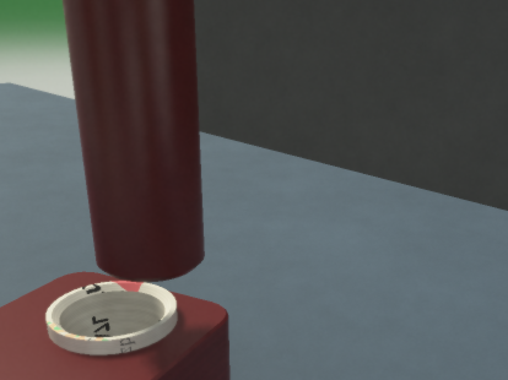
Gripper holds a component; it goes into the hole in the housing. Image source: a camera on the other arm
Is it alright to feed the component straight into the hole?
No. Shift the component 12.9 mm to the left and 9.8 mm away from the viewer. Then guide it straight in.
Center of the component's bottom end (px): (151, 262)
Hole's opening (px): (112, 307)
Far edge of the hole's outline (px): (111, 286)
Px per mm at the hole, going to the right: 3.3
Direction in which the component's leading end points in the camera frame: [-0.01, 0.89, 0.45]
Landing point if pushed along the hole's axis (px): (156, 318)
